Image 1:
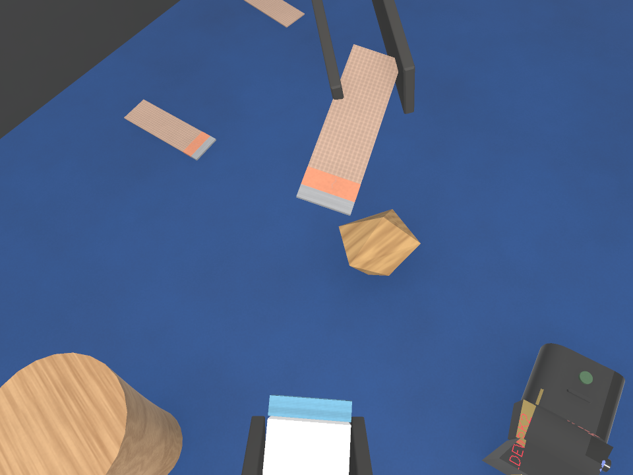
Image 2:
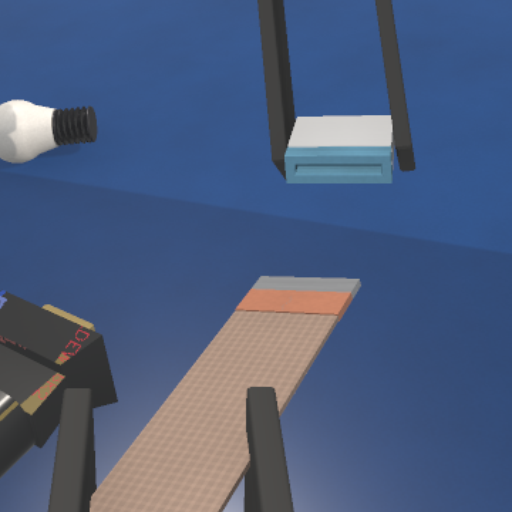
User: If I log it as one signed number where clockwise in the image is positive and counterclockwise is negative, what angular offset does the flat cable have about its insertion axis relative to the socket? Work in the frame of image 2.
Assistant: -8.1°

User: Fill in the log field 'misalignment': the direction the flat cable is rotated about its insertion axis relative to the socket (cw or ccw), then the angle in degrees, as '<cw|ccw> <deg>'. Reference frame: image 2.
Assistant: ccw 8.1

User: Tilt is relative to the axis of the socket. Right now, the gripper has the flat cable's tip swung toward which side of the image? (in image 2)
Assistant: Right

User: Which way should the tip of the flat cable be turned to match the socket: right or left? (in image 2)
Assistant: Left

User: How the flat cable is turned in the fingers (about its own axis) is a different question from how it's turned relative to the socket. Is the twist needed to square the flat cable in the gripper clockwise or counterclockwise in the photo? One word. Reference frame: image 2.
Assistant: clockwise

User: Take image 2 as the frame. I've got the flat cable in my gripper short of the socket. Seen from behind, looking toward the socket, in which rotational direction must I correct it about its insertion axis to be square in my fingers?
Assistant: Clockwise

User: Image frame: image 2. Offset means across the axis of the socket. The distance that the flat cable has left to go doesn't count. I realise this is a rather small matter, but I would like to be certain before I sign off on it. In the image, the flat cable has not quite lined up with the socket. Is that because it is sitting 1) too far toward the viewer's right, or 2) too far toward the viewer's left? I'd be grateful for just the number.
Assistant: 2

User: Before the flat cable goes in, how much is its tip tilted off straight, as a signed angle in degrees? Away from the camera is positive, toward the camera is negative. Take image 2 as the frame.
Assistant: -5.2°

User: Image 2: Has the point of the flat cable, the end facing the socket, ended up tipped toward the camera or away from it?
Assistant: Toward the camera

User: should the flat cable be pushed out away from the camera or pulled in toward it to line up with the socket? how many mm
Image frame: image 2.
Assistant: pushed out away from the camera, 4 mm

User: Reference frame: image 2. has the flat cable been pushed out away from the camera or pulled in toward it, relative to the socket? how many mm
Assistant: pulled in toward the camera, 4 mm
